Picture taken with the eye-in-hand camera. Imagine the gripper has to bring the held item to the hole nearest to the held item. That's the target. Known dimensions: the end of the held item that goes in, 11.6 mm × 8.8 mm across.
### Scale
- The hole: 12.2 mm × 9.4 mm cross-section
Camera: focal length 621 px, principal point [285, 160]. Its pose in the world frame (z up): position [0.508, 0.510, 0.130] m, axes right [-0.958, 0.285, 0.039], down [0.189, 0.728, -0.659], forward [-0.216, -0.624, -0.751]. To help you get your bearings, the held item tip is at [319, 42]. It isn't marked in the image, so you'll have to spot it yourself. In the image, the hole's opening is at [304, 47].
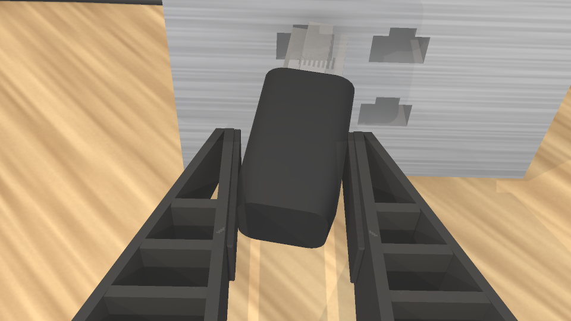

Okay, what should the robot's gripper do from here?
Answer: Swing the held item's back end 10 deg right and 4 deg closer to the camera, pivoting on its leading end. Move the held item 3.2 mm left and 2.9 mm farther from the camera. Then guide it straight in.
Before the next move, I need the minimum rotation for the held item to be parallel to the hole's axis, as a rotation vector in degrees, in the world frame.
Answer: [5, -1, 10]
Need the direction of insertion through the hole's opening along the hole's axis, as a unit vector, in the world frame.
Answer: [-0.28, -0.96, 0.00]
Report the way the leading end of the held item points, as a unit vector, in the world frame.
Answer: [-0.44, -0.89, 0.08]
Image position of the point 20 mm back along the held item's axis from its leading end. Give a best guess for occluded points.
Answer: [305, 113]
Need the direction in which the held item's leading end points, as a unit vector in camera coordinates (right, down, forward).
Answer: [0.17, -0.79, 0.59]
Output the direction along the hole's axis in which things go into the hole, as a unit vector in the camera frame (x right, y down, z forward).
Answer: [0.00, -0.75, 0.66]
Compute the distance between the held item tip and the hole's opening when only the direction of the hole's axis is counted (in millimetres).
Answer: 2.4
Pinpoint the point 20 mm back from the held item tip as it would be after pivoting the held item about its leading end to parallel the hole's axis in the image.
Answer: [323, 108]
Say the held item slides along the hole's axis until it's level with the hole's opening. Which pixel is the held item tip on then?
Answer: [319, 35]
